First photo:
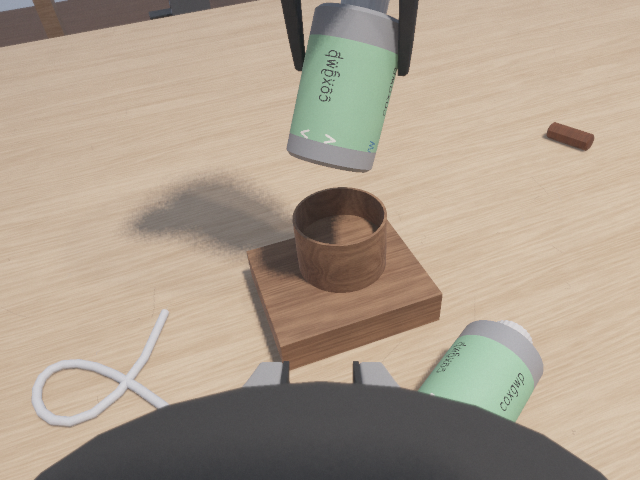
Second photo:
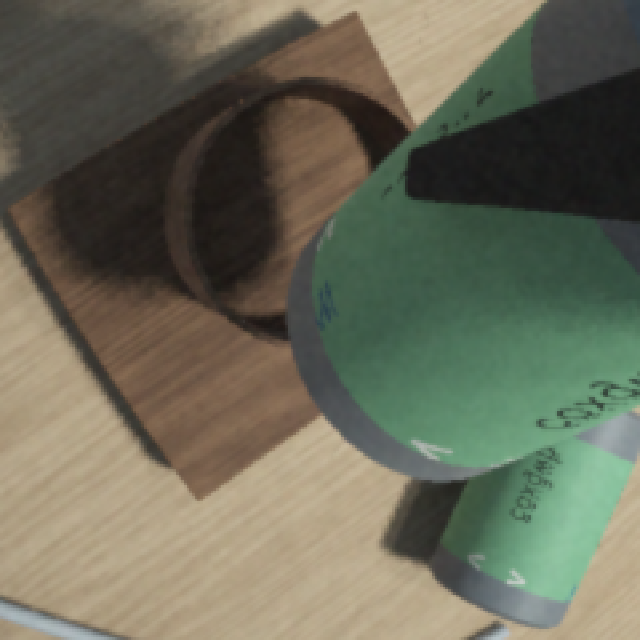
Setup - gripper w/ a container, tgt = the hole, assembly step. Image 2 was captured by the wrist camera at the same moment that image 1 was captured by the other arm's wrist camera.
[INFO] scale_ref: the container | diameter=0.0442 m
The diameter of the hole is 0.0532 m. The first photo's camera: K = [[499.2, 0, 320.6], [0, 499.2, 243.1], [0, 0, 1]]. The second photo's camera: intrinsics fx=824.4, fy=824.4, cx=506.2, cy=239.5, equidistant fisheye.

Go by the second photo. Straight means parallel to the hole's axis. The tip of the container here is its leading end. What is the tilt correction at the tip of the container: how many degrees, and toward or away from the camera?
6° away from the camera

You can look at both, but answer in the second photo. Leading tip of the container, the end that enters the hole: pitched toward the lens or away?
Toward the lens

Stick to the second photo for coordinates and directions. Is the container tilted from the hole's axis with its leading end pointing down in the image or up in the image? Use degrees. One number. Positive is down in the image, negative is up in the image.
+30

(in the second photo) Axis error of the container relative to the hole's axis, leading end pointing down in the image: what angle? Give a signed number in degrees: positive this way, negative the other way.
+30

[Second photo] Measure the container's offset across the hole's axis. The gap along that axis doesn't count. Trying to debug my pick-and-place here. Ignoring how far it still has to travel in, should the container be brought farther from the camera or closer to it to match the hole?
Closer

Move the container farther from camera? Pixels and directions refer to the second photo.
No

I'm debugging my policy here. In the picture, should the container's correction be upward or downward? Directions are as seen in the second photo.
Upward

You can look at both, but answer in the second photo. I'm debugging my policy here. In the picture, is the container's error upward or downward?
Downward
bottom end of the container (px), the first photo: [328, 162]
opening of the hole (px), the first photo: [339, 214]
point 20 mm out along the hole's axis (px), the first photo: [337, 186]
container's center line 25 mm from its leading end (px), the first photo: [339, 112]
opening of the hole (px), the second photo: [321, 214]
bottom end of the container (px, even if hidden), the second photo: [415, 341]
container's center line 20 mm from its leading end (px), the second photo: [494, 287]
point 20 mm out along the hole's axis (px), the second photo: [353, 215]
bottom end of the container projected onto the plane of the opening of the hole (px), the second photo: [321, 306]
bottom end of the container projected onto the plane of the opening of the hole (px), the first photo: [333, 234]

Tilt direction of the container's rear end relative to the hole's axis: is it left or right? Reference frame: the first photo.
right

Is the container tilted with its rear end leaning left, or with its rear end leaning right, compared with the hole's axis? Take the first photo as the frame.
right
